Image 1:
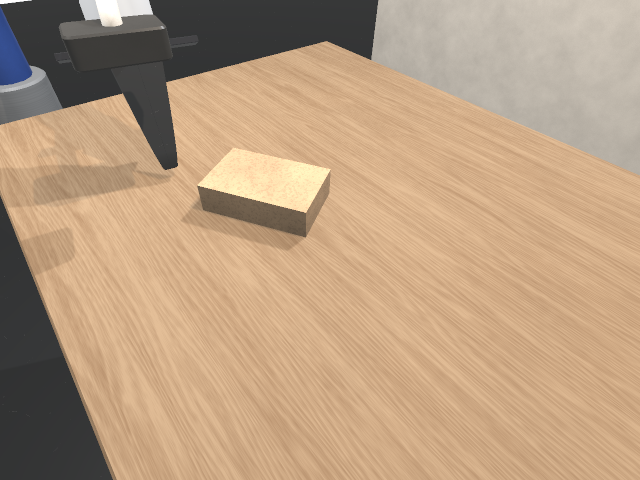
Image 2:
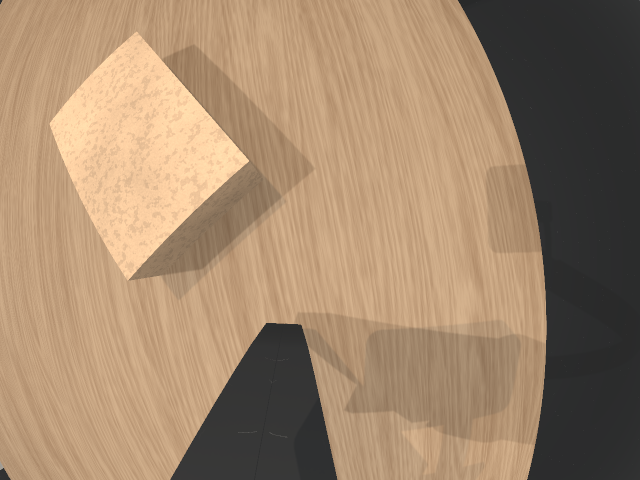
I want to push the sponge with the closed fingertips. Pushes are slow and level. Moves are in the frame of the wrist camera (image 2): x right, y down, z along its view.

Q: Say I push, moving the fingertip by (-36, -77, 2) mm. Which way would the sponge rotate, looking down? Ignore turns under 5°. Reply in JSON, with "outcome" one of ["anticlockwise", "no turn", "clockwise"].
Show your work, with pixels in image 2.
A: The push goes from (284, 329) to (206, 154).
In image 2, it goes mostly up.
The center of mass is at (138, 144). Projected to the push's height, it's at (142, 146).
The push's line passes right of the center of mass.
Pushing up, right of the center of mass, turns it counterclockwise.
Answer: {"outcome": "anticlockwise"}

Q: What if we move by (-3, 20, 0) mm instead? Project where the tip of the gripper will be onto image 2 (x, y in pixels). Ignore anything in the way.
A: (278, 371)
